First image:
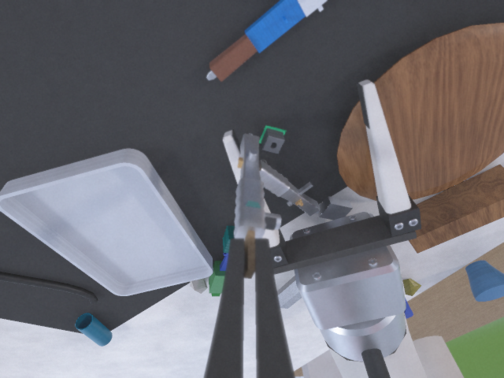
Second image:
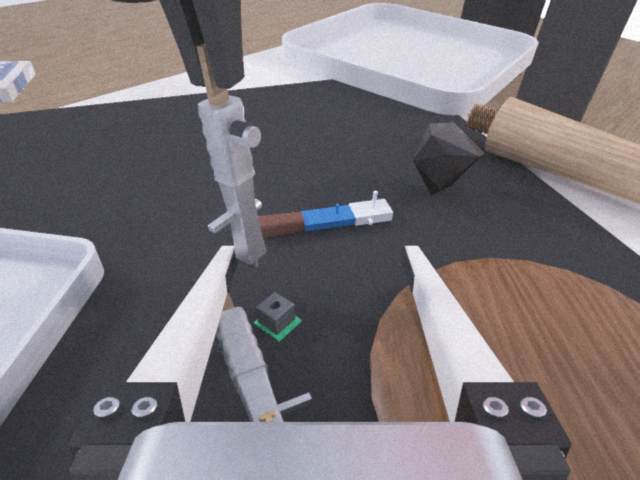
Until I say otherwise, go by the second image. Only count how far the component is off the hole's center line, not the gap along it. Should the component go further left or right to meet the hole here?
right
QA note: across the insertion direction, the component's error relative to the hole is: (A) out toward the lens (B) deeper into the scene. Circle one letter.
B
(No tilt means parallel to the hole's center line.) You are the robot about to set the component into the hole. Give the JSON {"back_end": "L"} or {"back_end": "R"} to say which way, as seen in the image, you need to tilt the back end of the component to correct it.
{"back_end": "R"}
